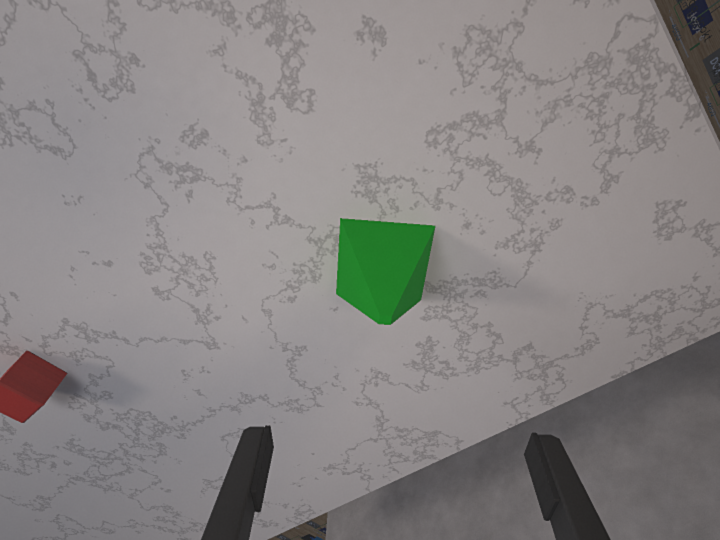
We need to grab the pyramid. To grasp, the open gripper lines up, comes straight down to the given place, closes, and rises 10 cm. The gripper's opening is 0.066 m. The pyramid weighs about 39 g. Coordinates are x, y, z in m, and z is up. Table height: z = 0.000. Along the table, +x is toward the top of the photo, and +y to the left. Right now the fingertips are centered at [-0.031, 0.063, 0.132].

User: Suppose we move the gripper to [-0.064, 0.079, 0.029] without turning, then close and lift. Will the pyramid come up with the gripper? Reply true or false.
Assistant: true
